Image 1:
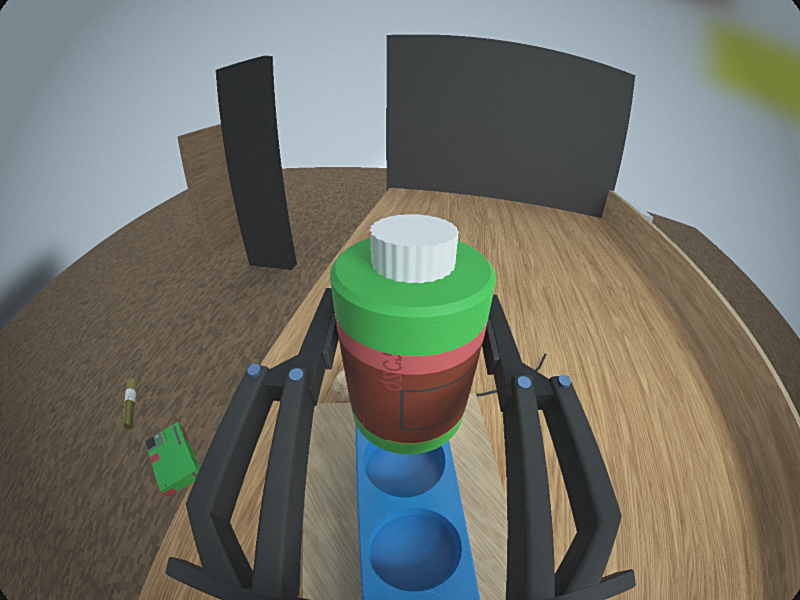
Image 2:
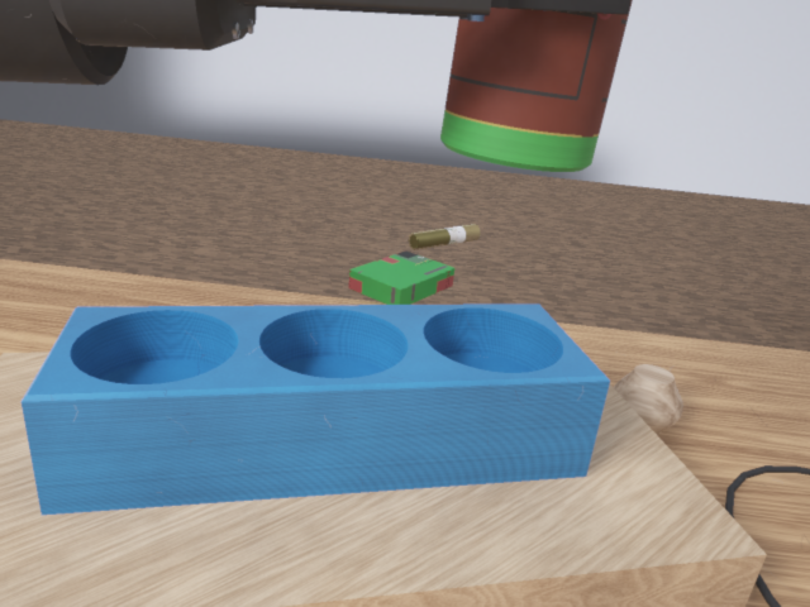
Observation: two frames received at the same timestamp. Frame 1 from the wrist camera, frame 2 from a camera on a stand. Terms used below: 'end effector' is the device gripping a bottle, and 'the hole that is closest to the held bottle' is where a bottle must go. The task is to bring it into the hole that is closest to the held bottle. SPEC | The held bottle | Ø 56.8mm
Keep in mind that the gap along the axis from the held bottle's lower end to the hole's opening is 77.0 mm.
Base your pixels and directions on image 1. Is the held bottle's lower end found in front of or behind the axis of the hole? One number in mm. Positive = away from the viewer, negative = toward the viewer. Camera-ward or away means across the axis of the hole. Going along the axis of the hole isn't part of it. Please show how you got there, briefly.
Image 1: bottom at (408, 407), hole at (404, 459)
Image 2: bottom at (514, 154), hole at (492, 337)
Let g be the gap along the axis, d the offset away from image 1's camera, and s the offset to the right in image 1
s ≈ 0.2 mm
In image 1 it looks 27.0 mm out along the axis: 0.39 g + 0.92 d = 27.0
In image 2 it looks 68.8 mm out along the axis: 0.9 g + 0.1 d - 0.43 s = 68.8
Solving: g = 76.9 mm, d = -3.3 mm
Answer: -3.3
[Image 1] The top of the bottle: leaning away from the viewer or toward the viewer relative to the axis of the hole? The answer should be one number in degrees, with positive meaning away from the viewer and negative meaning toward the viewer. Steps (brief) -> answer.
If it were straight, the bottle would be seen about 33° from end-on
It's seen about 35° from end-on
Its top leans 35 - 33 = 2° away from the viewer, so its bottom points toward the viewer
Answer: 2
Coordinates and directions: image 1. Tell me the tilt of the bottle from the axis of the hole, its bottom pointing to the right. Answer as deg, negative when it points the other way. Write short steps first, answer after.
Bottom at (408, 407)
50 mm back along its center line: (410, 334)
If it were straight, that would be at (412, 338)
The difference has a component of 1.5 px to the left
At about 2.52 px/mm, that's 1.5 / 2.52 = 0.6 mm
Its top leans asin(0.6 / 50) = 1° that way, so its bottom points to the right
Answer: 1
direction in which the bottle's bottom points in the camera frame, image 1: [0.00, 0.82, 0.57]
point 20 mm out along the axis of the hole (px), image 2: (499, 294)
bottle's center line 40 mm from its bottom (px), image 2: (537, 40)
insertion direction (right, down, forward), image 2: [-0.09, 0.91, 0.41]
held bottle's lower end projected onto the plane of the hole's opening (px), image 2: (485, 337)
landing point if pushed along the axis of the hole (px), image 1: (404, 463)
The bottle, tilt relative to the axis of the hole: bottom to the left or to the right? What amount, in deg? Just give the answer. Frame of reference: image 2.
left, 3°
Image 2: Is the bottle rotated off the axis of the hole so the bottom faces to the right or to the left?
left
